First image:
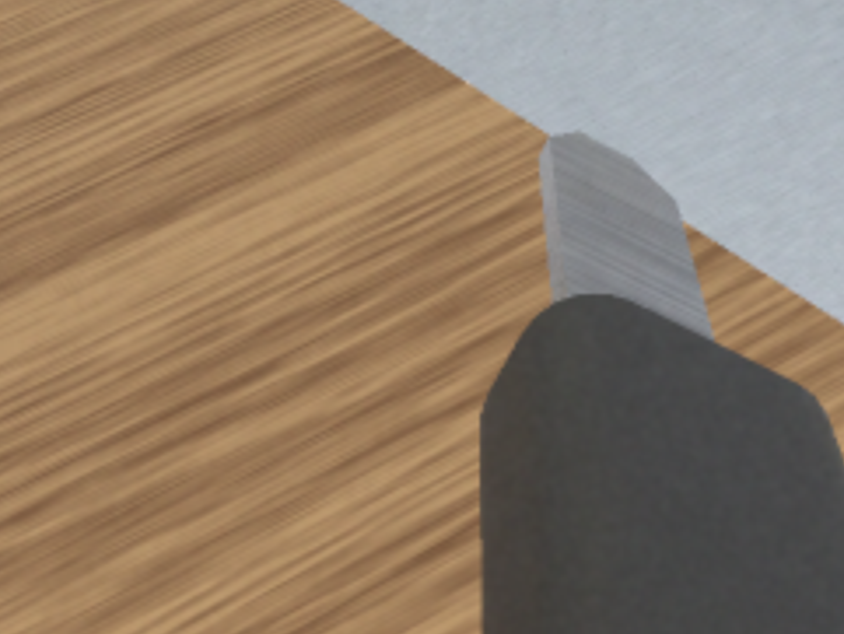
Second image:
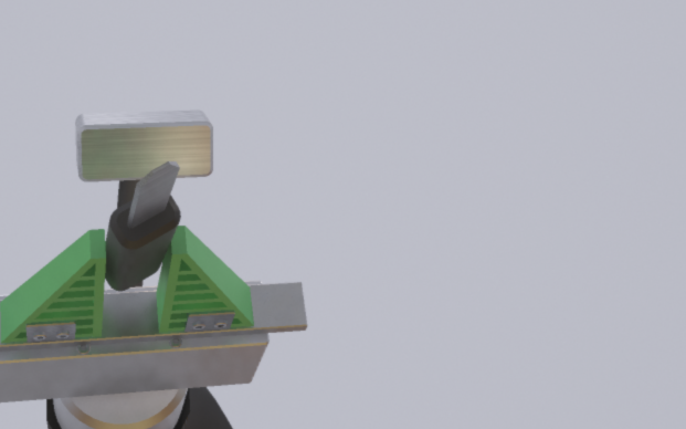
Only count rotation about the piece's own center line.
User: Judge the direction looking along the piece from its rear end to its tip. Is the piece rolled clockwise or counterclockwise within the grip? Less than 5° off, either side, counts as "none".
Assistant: clockwise
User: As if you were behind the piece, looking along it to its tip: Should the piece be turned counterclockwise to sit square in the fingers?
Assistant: yes
